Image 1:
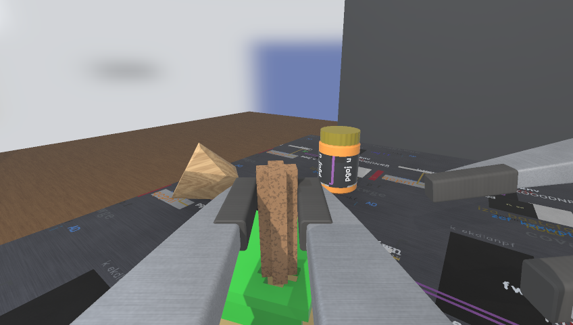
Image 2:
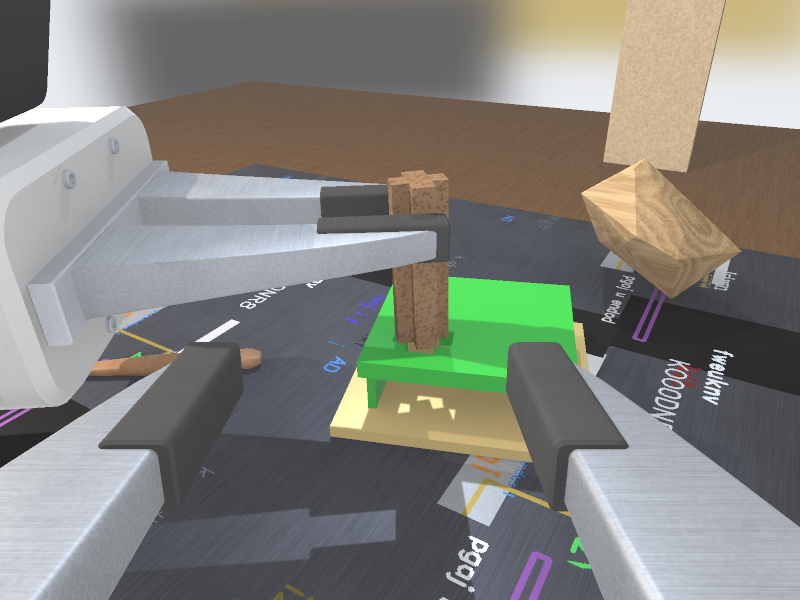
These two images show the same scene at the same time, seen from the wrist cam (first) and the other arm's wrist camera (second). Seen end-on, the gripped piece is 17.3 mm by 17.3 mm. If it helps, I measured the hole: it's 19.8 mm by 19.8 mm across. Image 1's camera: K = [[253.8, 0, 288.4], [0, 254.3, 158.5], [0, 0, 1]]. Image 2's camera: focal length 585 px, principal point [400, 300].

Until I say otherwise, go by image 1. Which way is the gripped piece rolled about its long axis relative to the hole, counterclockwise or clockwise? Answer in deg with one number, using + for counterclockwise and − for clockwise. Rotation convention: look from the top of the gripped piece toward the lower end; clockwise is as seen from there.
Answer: 22
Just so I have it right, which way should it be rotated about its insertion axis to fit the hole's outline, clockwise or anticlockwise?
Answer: Clockwise
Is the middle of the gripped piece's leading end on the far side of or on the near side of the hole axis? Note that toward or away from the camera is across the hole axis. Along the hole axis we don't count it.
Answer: Near side
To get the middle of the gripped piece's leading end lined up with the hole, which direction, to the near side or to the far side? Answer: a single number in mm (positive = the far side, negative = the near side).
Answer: 0.8
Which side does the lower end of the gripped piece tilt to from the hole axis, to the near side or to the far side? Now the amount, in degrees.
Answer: Far side, 1 degree
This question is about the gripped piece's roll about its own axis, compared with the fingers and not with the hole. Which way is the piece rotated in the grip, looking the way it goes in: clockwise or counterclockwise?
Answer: counterclockwise
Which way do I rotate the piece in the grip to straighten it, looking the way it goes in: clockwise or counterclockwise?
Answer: clockwise
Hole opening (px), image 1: [279, 270]
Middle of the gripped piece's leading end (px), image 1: [279, 270]
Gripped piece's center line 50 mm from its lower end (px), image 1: [276, 179]
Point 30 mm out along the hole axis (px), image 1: [278, 218]
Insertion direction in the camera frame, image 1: [0.00, 0.95, 0.32]
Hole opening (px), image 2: [423, 336]
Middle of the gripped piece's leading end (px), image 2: [421, 335]
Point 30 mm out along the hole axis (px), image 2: [424, 257]
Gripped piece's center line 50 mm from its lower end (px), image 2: [418, 196]
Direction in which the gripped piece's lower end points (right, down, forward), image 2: [0.04, 0.88, 0.48]
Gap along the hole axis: 0.3 mm
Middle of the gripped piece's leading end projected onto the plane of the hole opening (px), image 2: [421, 336]
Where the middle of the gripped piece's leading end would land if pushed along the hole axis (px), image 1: [279, 271]
